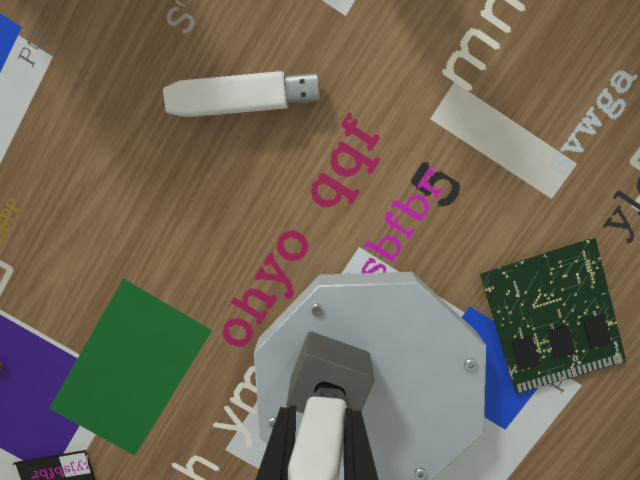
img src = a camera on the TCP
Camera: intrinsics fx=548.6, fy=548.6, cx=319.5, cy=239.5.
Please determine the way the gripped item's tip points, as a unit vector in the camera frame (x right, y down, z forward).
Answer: [0.11, -0.17, 0.98]

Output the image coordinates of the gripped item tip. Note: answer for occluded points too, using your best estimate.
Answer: (329, 396)

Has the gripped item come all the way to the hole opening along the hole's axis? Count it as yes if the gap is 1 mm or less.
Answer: yes

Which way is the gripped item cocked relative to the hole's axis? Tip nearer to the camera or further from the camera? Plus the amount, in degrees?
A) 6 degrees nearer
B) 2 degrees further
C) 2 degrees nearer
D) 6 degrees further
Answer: B

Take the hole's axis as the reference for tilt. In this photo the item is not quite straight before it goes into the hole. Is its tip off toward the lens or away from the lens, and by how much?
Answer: Away from the lens, 2°

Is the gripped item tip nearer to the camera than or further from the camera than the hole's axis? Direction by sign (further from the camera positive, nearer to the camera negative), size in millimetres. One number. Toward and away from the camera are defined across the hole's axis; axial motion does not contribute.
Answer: 1.0

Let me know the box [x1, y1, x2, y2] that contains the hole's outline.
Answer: [314, 381, 345, 404]

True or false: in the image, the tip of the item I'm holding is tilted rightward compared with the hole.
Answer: True

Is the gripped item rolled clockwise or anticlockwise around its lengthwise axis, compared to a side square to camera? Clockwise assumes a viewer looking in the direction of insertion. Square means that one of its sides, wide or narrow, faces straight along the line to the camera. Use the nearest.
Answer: anticlockwise

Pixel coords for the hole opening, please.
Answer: (330, 393)

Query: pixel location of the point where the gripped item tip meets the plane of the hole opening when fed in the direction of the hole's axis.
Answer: (329, 395)

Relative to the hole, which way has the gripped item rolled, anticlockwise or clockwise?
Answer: anticlockwise

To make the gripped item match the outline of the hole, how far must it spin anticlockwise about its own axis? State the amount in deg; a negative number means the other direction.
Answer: -18

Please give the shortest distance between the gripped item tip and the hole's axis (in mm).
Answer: 1.0 mm
